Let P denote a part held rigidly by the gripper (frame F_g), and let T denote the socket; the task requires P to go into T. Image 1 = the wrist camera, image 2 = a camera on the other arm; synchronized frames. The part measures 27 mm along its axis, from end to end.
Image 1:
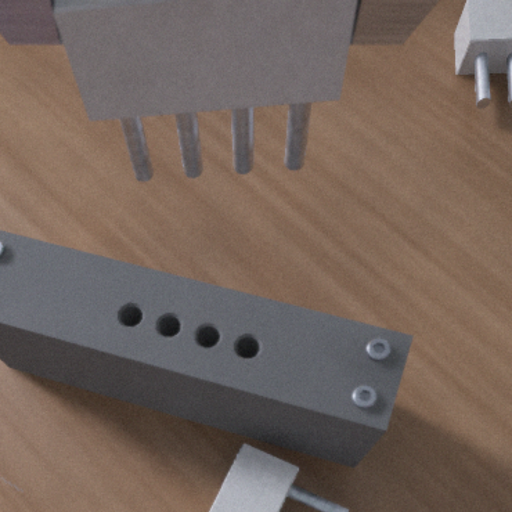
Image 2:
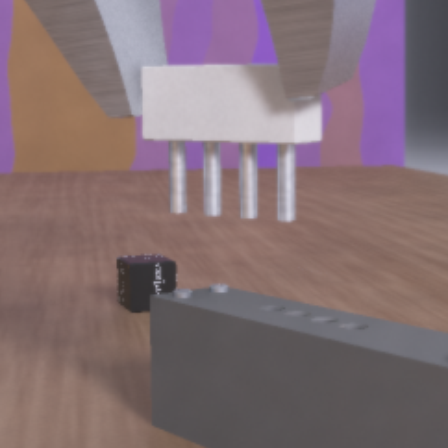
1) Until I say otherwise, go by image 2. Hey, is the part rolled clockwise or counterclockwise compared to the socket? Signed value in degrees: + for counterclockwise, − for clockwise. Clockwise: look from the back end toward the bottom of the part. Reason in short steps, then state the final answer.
Across its bottom, its midline runs from (172, 211) to (293, 220)
Matched to the socket, that would run from (188, 209) to (276, 222)
So it's rolled about 19° counterclockwise
Final answer: +19
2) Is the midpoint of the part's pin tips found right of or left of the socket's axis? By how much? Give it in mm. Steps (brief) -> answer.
Bottom at (230, 216), socket at (310, 316)
Gap along the axis ≈ 20.7 mm
Pushed straight in, it lands at (231, 328)
Its miss has a component of 79.0 px left
Scale that way ≈ 5.3 px/mm
Offset = 79.0 / 5.3 = 14.9 mm
Final answer: left, 14.9 mm
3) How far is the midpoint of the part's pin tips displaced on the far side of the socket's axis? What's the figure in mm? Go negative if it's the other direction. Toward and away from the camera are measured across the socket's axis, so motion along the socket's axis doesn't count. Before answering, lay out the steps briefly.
Image 2: bottom at (230, 216), socket at (310, 316)
Image 1: bottom at (218, 167), socket at (188, 330)
Let g be the gap along the axis, d the offset away from image 2's camera, and s the offset to the right in image 2
s ≈ -14.9 mm
In image 2 it looks 18.3 mm out along the axis: 0.98 g + 0.19 d + 0.01 s = 18.3
In image 1 it looks 23.0 mm out along the axis: 0.48 g - 0.82 d - 0.32 s = 23.0
Solving: g = 20.8 mm, d = -10.1 mm
Final answer: -10.1
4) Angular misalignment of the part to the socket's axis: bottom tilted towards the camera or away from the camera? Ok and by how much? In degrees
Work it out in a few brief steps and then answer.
If it were straight, the part would be seen about 84° from end-on
It's seen about 83° from end-on
Its back end leans 84 - 83 = 1° towards the camera, so its bottom points away from the camera
Final answer: away, 1°
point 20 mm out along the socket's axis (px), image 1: (174, 267)
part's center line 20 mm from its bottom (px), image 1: (208, 34)
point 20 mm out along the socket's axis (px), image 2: (310, 213)
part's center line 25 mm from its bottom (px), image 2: (228, 78)
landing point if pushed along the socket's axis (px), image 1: (223, 251)
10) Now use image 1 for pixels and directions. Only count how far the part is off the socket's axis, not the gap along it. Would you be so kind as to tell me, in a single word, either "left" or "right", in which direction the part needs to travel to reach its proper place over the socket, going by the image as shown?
left
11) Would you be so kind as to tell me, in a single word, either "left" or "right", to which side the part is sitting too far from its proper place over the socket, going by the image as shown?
right
